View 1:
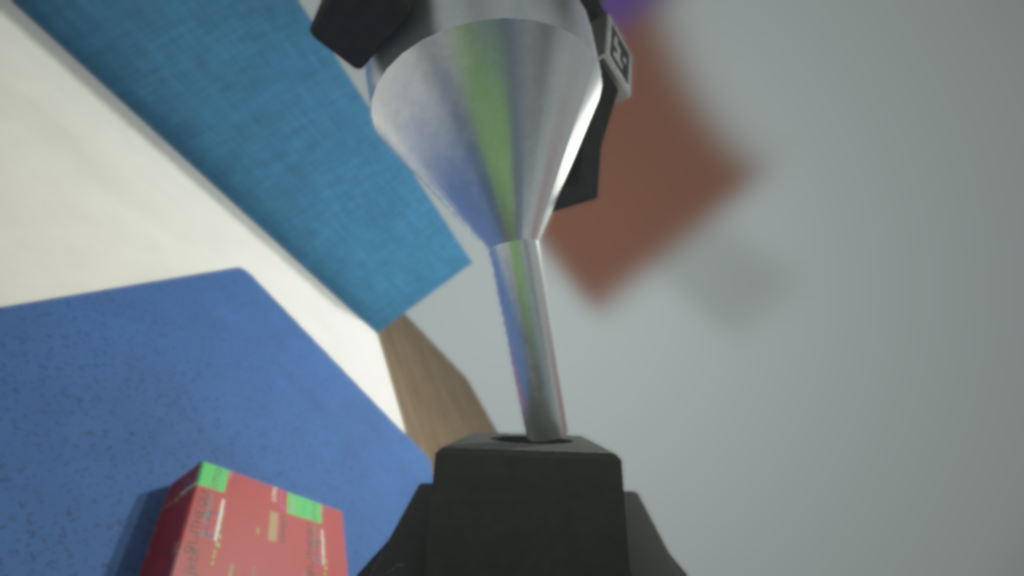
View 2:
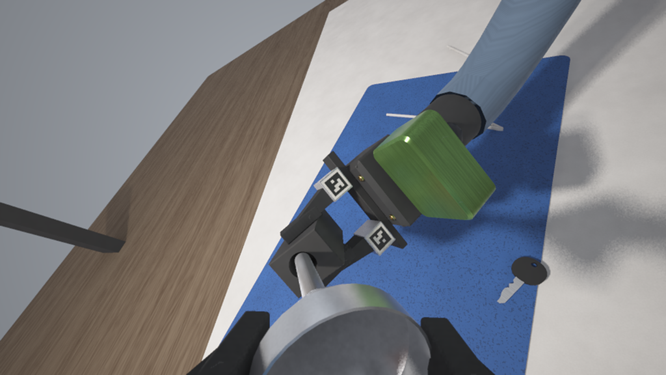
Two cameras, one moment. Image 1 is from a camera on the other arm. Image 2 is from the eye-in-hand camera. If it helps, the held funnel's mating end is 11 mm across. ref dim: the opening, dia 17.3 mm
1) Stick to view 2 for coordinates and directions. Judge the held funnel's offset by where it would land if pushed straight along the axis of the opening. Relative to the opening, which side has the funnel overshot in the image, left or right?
Left
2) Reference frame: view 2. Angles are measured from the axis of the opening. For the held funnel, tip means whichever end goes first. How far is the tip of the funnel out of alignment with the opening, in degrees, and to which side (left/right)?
16.9 degrees, left
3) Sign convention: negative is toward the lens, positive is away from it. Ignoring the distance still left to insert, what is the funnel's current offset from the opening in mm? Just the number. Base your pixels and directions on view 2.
-4.0
